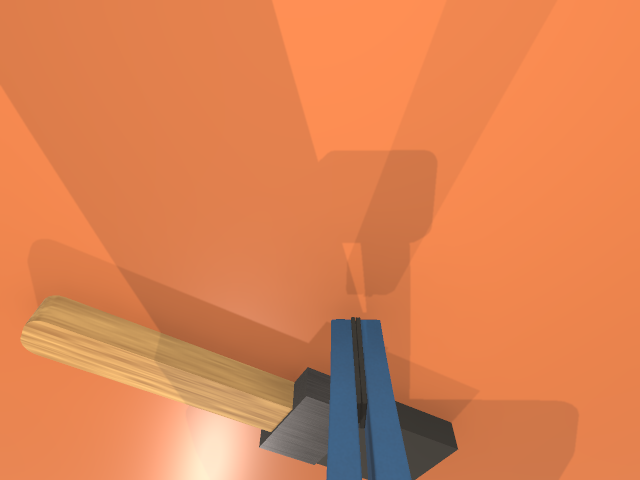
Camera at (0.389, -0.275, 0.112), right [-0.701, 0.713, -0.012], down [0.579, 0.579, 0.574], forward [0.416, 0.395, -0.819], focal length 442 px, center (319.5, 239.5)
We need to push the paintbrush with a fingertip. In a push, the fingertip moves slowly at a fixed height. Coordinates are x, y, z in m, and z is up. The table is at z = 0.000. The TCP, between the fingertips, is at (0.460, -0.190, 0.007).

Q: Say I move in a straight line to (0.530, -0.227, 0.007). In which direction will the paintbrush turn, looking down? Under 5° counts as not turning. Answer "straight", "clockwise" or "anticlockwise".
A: anticlockwise

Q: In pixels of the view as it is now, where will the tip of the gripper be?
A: (147, 373)

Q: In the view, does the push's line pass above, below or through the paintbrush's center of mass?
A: Above it
